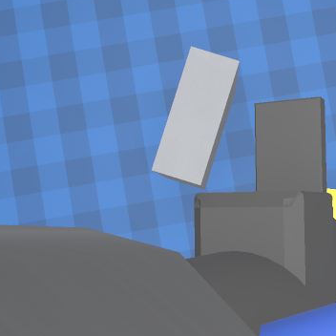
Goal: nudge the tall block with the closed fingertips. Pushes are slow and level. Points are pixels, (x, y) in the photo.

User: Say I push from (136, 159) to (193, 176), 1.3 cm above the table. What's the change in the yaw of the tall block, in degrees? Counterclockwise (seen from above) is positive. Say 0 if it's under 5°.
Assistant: 30
